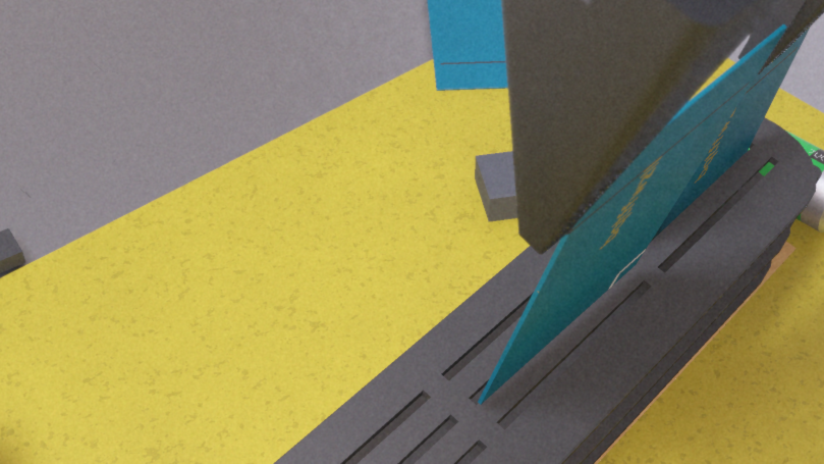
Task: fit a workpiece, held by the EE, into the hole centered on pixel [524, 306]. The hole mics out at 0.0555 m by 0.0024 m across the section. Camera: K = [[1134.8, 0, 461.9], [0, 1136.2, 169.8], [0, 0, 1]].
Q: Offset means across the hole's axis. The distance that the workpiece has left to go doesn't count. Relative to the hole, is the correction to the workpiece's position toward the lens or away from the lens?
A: Away from the lens

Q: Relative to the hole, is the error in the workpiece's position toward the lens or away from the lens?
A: Toward the lens

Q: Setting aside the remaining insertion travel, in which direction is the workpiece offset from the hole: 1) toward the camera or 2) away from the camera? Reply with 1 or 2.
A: 1

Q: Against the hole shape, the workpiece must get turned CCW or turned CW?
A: CCW

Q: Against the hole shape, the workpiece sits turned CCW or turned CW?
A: CW

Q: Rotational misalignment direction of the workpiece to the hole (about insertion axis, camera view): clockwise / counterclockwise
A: clockwise

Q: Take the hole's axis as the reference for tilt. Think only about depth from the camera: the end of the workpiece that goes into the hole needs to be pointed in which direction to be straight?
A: Toward the camera

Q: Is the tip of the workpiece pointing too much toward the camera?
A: No

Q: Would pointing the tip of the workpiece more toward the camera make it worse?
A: No

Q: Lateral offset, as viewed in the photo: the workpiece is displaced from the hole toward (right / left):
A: Right

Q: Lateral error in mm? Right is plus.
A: 10 mm

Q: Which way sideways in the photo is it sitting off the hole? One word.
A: right

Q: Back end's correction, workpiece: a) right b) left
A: b
